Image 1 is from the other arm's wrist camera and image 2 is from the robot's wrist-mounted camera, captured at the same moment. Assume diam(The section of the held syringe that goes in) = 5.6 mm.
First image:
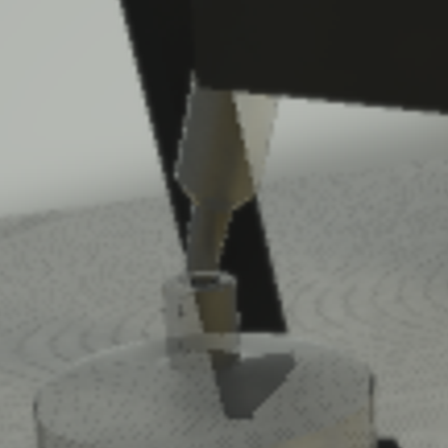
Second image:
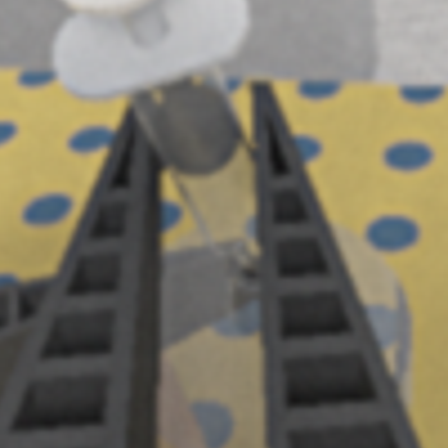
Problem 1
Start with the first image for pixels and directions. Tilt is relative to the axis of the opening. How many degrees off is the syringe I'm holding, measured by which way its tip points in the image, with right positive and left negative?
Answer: -13.3°
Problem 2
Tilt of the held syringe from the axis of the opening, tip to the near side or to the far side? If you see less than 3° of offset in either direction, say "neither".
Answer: Far side
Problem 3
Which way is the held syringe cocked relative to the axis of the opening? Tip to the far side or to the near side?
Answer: Far side
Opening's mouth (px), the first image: [198, 280]
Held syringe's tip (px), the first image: [198, 274]
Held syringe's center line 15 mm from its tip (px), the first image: [218, 175]
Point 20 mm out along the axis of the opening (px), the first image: [190, 138]
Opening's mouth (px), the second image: [259, 262]
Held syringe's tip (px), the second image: [257, 258]
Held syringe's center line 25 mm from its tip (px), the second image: [223, 186]
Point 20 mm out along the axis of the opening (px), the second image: [251, 171]
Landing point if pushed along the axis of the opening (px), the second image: [258, 262]
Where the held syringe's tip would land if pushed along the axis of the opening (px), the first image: [199, 280]
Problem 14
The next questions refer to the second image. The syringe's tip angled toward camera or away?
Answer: away
